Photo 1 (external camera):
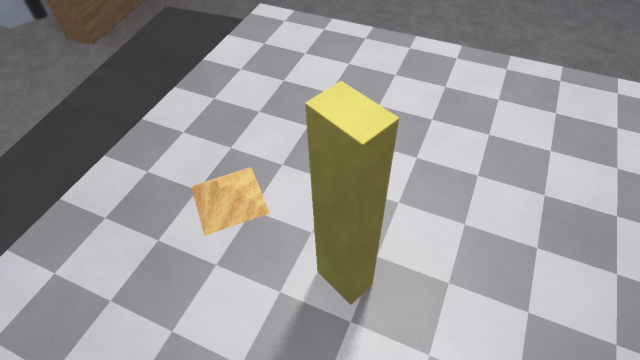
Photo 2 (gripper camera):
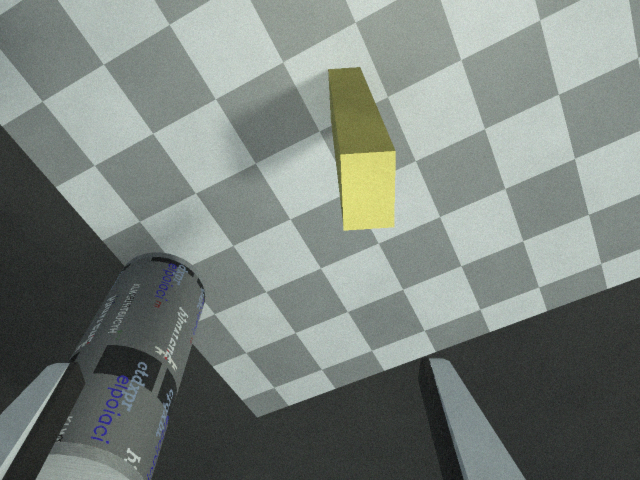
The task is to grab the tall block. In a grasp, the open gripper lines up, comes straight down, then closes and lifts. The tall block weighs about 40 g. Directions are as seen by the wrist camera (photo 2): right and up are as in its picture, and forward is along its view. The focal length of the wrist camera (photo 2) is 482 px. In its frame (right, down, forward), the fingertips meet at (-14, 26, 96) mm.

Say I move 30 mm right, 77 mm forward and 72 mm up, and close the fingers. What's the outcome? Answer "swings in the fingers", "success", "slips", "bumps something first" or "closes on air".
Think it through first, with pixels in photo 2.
Open fingertips: (272, 113) and (457, 112)
Their height above the table: 71 mm
Way in: clear.
The fingers overlap it by 43 mm from their tips.
Width at the pads: 15 mm
Once gripped, the pads press on it head-on.
Weight: about 40 g
Center of mass: (353, 130), 11 mm horizontally from the middle of where it's gripped
The pads can hold that.
Answer: success
